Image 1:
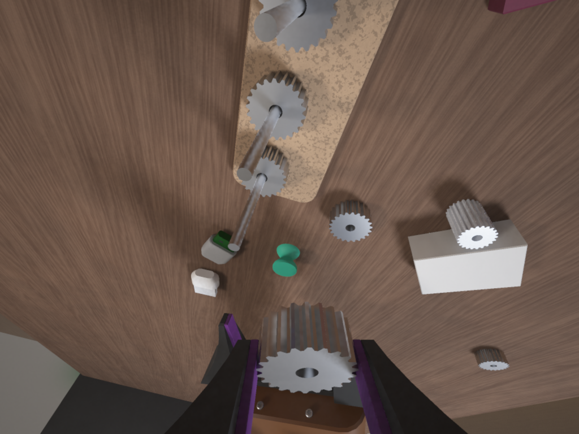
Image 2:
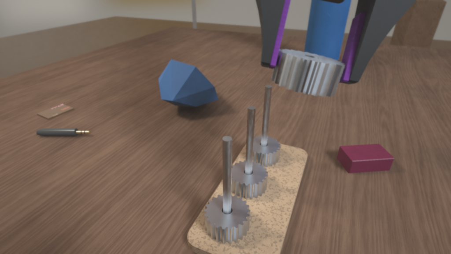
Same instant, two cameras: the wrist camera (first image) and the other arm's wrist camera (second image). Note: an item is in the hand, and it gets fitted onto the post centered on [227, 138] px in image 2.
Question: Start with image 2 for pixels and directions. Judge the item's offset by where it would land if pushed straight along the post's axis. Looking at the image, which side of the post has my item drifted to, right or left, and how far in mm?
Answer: Right, 34 mm
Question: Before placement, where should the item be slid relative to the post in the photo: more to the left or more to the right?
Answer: It should be slid more to the left.
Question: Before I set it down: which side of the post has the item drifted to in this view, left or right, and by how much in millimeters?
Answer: Right, 34 millimeters
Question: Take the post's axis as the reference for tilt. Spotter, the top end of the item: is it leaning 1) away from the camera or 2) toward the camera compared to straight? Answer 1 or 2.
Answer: 1
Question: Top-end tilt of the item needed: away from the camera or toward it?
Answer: The top end needs tilting 7° toward the camera.
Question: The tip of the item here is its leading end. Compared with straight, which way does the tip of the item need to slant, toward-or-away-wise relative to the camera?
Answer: Away from the camera
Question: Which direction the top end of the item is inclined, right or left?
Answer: It is inclined to the right.
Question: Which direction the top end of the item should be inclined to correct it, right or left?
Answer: It should be inclined to the left.
